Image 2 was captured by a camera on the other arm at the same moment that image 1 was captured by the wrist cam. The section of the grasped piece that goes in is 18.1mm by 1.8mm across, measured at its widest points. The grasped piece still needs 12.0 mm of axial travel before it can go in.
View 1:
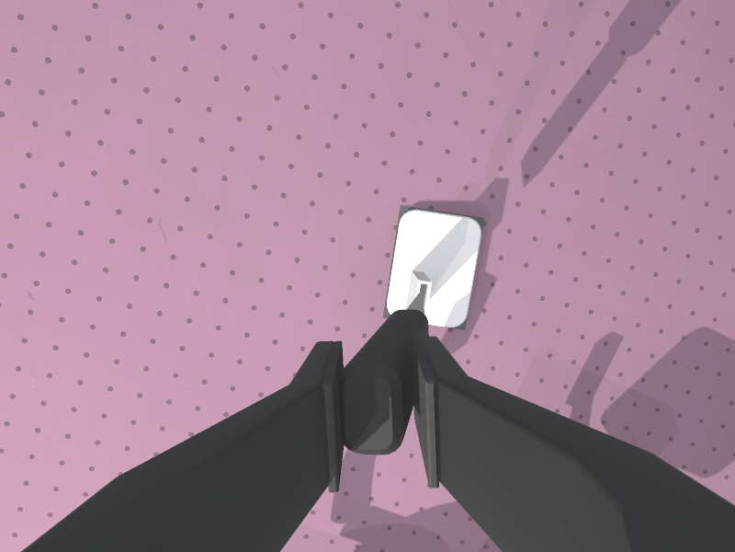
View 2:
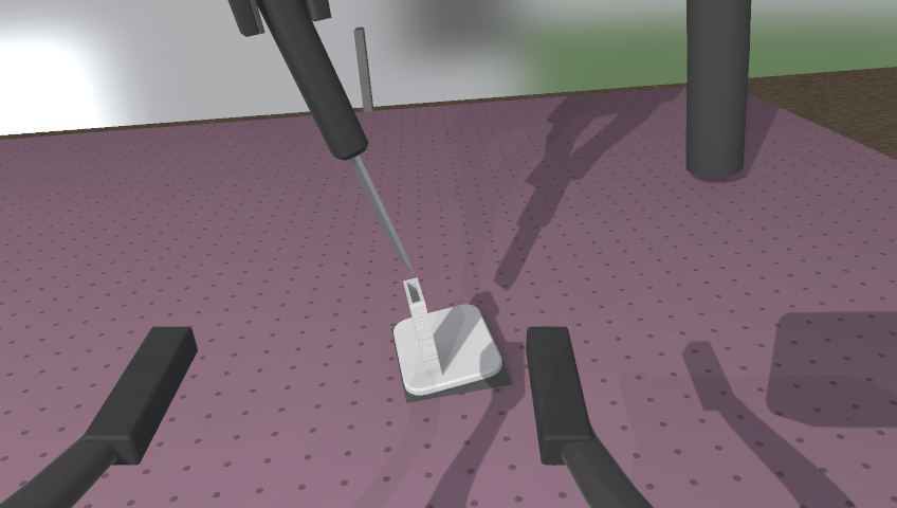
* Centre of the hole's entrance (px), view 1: [421, 304]
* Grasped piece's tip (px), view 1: [423, 310]
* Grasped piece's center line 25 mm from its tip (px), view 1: [417, 320]
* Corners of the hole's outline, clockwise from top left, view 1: [420, 283], [428, 284], [421, 325], [414, 324]
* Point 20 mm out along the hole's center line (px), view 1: [425, 312]
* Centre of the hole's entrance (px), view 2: [413, 291]
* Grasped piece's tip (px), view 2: [407, 267]
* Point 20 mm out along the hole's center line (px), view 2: [403, 250]
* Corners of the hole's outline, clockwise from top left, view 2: [406, 281], [414, 279], [420, 300], [412, 302]
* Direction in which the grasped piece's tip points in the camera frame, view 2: [0.36, 0.81, 0.46]
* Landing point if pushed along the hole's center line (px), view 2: [413, 291]
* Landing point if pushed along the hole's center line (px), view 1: [420, 305]
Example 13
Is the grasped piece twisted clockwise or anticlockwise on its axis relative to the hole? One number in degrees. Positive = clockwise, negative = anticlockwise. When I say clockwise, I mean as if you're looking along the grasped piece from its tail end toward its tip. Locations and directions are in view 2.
-11
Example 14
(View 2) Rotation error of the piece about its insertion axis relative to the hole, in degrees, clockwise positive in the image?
-11
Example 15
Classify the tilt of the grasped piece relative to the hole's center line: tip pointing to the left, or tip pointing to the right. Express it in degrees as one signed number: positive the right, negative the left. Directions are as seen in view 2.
+11
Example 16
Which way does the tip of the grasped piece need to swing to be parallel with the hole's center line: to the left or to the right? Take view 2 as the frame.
Left
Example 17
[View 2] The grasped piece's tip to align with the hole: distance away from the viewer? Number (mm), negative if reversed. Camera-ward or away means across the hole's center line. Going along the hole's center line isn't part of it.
+0.5
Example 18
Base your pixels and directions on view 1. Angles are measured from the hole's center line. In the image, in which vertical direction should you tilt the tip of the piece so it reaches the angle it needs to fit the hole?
Up
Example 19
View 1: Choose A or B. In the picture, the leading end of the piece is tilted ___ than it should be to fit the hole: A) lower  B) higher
A
